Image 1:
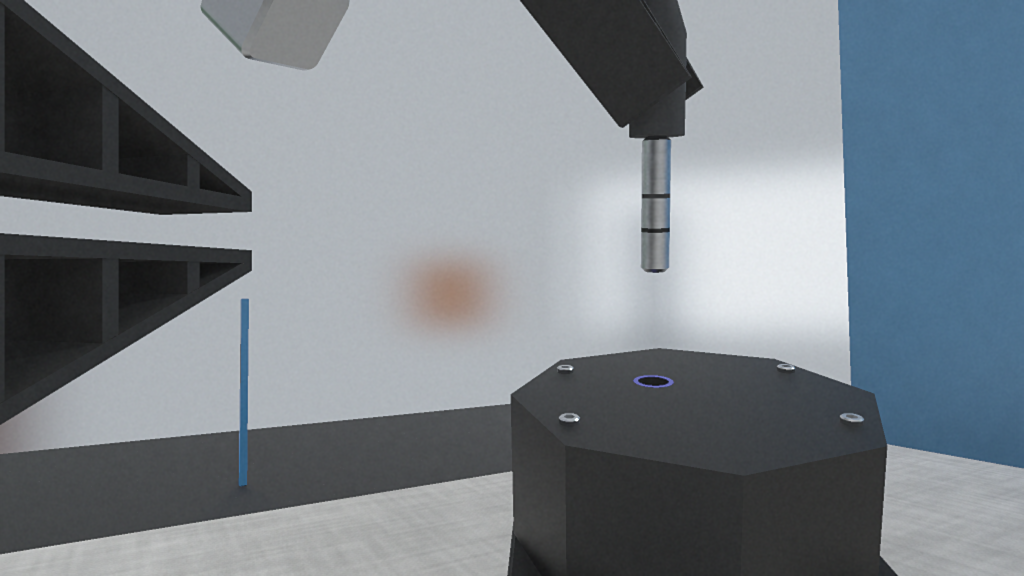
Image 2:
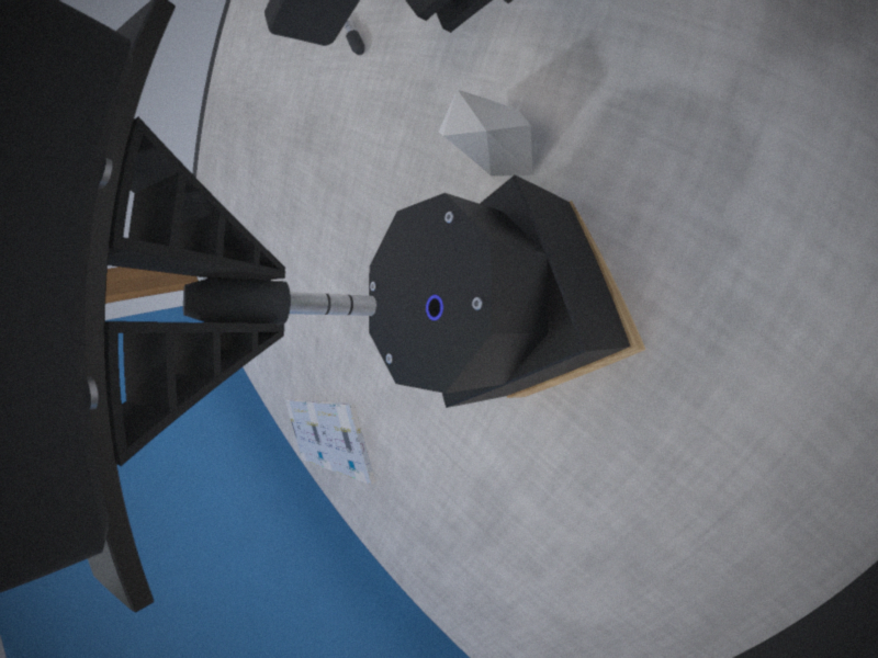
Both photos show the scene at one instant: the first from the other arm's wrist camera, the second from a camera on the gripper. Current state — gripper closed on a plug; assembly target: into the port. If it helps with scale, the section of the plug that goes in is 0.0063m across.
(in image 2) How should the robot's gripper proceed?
It's lined up and straight, so slide it straight in.
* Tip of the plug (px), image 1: (654, 271)
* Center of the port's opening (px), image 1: (653, 381)
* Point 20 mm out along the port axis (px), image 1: (654, 296)
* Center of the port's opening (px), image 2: (434, 307)
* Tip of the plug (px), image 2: (373, 305)
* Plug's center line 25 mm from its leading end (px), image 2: (299, 303)
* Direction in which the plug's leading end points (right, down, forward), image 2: [0.75, 0.00, 0.66]
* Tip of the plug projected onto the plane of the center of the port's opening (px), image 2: (434, 308)
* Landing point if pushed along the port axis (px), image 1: (653, 380)

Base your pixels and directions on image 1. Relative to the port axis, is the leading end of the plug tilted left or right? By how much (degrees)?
0°
